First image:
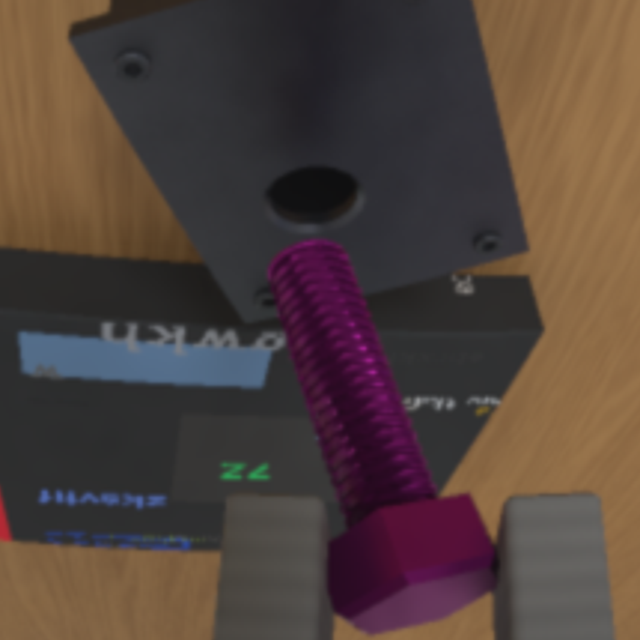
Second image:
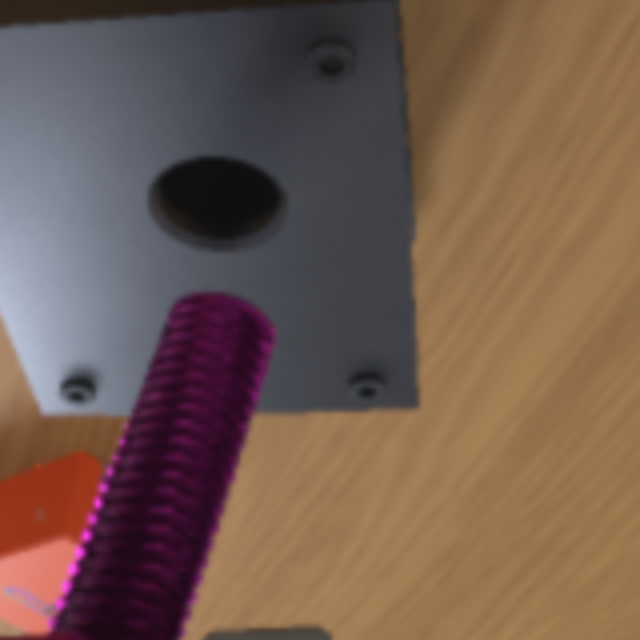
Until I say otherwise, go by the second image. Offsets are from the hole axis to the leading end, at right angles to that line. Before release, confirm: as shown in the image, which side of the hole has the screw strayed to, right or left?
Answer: Right

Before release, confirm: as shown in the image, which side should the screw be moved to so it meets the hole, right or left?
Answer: Left

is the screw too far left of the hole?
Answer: no

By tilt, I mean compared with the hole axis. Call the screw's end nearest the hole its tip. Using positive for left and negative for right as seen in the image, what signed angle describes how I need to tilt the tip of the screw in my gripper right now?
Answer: 10°

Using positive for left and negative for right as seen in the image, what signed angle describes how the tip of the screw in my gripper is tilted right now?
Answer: -10°

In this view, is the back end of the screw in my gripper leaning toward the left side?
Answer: Yes

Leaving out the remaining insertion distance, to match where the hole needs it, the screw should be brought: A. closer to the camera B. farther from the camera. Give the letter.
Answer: A

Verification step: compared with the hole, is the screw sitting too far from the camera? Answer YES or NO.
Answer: YES
